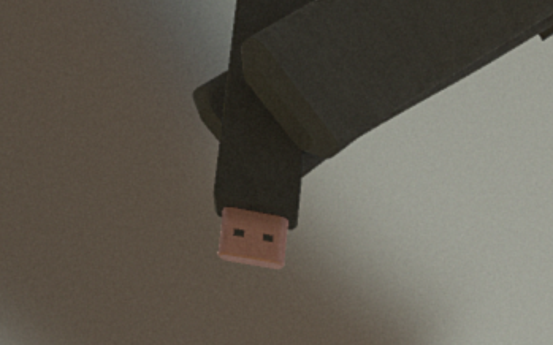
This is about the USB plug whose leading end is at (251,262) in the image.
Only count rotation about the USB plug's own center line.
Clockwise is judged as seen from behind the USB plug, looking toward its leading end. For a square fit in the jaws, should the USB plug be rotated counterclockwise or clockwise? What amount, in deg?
Counterclockwise, 26 degrees
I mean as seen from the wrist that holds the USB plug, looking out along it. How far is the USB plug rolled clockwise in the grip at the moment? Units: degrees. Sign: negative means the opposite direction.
26
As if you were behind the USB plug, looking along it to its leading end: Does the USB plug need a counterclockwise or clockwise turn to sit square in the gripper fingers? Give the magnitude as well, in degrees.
Counterclockwise, 26 degrees
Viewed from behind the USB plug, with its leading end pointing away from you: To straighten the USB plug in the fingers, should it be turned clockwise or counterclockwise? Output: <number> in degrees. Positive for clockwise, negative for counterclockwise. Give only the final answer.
-26
